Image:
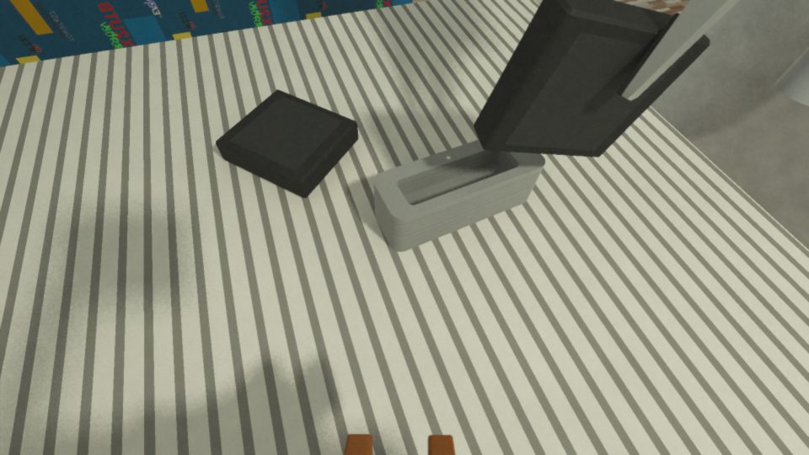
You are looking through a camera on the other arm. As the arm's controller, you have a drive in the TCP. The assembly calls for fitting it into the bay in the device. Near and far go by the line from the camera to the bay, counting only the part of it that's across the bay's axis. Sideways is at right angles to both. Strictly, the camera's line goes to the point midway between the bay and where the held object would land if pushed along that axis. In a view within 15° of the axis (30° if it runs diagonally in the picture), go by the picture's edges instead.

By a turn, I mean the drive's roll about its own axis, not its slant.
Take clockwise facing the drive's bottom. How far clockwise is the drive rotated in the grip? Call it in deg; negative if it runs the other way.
-22
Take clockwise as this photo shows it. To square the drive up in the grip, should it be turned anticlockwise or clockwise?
anticlockwise
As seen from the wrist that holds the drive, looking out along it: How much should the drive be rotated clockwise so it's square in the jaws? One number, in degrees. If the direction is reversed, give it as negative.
-22
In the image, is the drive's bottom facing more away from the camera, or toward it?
away
